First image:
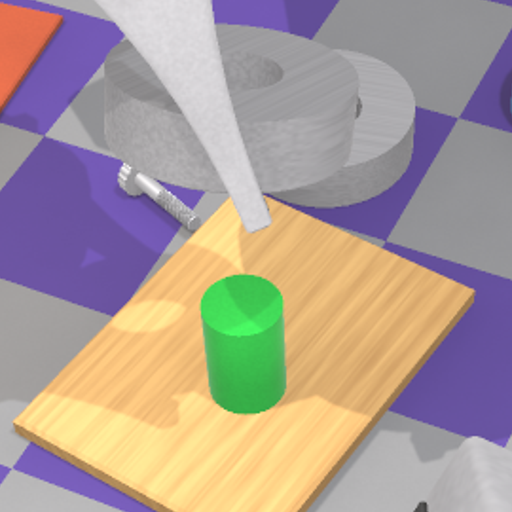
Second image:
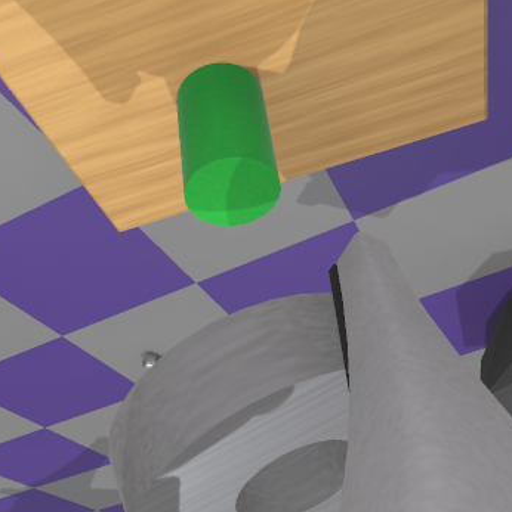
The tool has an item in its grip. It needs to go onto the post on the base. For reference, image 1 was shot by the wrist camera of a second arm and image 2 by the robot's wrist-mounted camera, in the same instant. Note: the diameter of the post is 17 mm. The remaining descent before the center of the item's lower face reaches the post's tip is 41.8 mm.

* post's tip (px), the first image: (241, 304)
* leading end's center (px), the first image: (228, 139)
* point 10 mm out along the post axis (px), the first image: (239, 269)
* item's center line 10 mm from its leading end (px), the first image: (231, 83)
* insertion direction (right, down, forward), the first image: [0.04, 0.53, 0.85]
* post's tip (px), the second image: (232, 193)
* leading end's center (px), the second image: (262, 409)
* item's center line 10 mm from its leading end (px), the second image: (291, 467)
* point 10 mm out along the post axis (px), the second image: (238, 237)
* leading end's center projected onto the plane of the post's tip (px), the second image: (232, 192)
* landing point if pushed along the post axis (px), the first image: (241, 304)

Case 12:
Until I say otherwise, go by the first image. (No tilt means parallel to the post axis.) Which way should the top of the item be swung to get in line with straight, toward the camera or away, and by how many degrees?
Toward the camera, 17°

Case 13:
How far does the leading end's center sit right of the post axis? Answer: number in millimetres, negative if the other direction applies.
-0.1

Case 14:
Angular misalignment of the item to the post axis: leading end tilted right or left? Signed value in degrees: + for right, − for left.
-7

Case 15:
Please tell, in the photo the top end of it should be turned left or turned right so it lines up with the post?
left
